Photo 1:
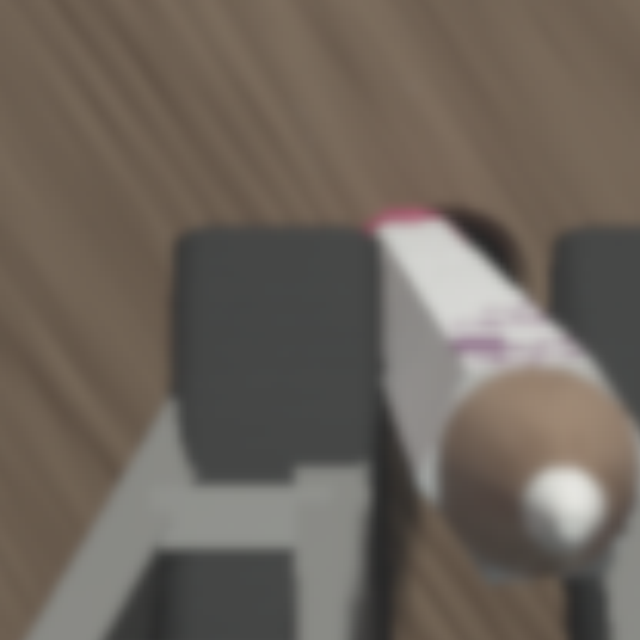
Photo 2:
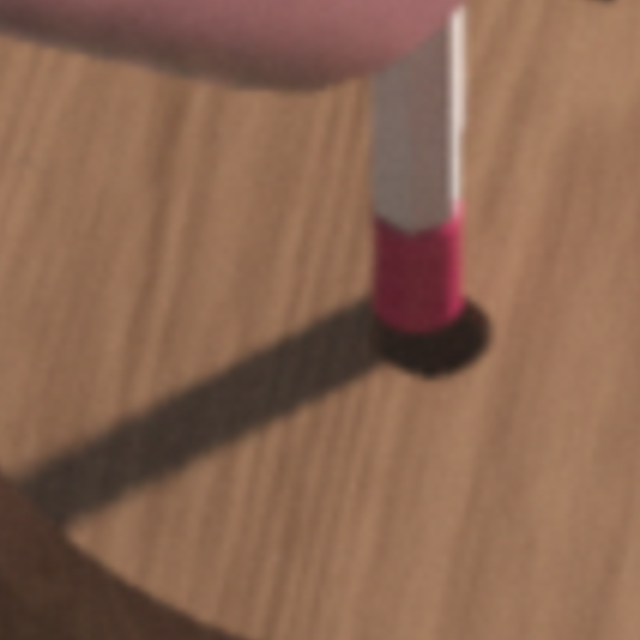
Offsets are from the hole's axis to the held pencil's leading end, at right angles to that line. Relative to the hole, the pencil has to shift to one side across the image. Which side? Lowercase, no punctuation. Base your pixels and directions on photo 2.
right
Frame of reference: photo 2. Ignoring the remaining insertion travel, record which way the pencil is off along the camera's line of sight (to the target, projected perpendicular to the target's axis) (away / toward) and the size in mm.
Away, 2.7 mm
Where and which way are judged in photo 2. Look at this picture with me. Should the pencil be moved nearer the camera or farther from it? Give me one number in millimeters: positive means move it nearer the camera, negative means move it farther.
+2.7 mm
